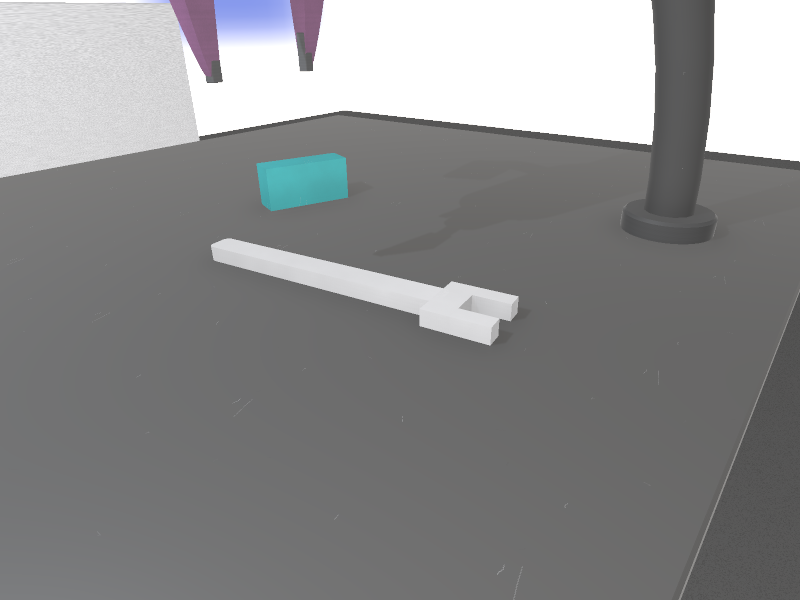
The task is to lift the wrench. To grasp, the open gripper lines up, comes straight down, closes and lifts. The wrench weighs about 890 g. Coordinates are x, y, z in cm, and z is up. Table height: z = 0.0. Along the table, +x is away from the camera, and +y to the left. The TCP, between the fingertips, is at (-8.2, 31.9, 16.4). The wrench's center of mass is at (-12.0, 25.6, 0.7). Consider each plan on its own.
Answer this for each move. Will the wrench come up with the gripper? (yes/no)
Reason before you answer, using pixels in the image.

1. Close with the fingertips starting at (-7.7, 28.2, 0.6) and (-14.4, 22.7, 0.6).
Open fingertips: (329, 263) and (389, 295)
Their height above the table: 0.6 cm
Way in: a finger hits the wrench at (386, 288).
Answer: no

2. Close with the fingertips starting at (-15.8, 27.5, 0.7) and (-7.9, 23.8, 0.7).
Open fingertips: (326, 304) and (378, 263)
Their height above the table: 0.7 cm
Way in: clear.
The fingers overlap it by 0.7 cm from their tips.
Width at the pads: 2.4 cm
Once gripped, the pads press on it about 5° from head-on.
Weight: about 890 g
Center of mass: (354, 282), 0.2 cm horizontally from the middle of where it's gripped
The pads can hold that.
Answer: yes

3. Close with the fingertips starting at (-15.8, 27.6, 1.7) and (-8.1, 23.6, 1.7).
Open fingertips: (323, 293) and (380, 253)
Their height above the table: 1.7 cm
Way in: clear.
Between the pads: nothing. They close 0.2 cm short of it.
Answer: no

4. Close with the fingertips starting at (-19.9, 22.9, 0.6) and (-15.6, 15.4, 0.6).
Open fingertips: (384, 331) and (483, 301)
Their height above the table: 0.6 cm
Way in: a finger hits the wrench at (488, 293).
Answer: no
